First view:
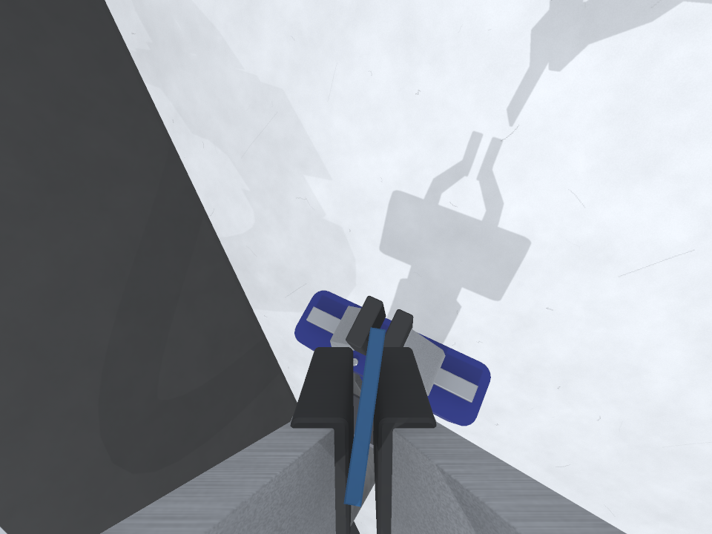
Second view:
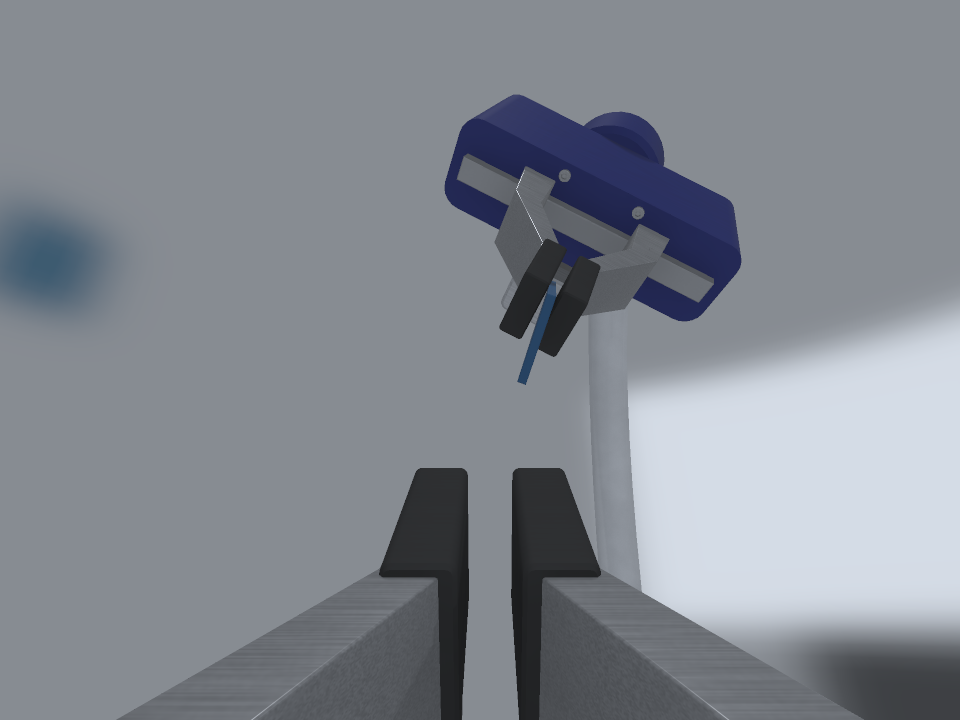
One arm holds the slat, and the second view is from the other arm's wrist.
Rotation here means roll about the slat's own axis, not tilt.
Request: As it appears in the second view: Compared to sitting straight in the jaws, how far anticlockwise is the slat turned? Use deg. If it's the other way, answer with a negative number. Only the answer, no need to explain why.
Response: 9
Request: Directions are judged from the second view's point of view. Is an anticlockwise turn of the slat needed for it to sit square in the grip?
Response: No
